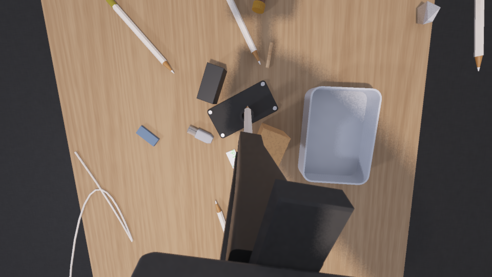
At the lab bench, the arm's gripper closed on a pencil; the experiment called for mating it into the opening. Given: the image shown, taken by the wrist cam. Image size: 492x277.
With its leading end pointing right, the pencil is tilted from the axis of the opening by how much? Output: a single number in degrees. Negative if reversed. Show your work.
Leading end at [247, 106]
50 mm back along its center line: [247, 118]
If it were straight, that would be at [245, 106]
The difference has a component of 1.9 px right
At about 0.86 px/mm, that's 1.9 / 0.86 = 2.2 mm
Its rear end leans asin(2.2 / 50) = 3° that way, so its leading end points left
Answer: -3
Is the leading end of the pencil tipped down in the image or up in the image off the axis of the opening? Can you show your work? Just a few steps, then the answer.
Leading end at [247, 106]
50 mm back along its center line: [247, 118]
If it were straight, that would be at [245, 106]
The difference has a component of 11.6 px down in the image
At about 0.86 px/mm, that's 11.6 / 0.86 = 13.5 mm
Its rear end leans asin(13.5 / 50) = 16° that way, so its leading end points up in the image
Answer: Up
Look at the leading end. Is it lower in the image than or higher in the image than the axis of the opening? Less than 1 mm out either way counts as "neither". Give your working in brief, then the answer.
Leading end at [247, 106], opening at [246, 116]
Gap along the axis ≈ 2.7 mm
Pushed straight in, it lands at [247, 106]
Its miss has a component of 10.0 px up in the image
Scale that way ≈ 0.71 px/mm
Offset = 10.0 / 0.71 = 14.1 mm
Answer: Higher
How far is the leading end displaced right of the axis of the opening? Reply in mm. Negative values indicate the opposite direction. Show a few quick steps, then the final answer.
Leading end at [247, 106], opening at [246, 116]
Gap along the axis ≈ 2.7 mm
Pushed straight in, it lands at [247, 106]
Its miss has a component of 0.9 px right
Scale that way ≈ 0.7 px/mm
Offset = 0.9 / 0.7 = 1.3 mm
Answer: 1.3
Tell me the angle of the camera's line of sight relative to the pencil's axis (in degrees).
16
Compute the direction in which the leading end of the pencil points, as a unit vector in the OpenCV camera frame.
[0.00, -0.43, 0.90]
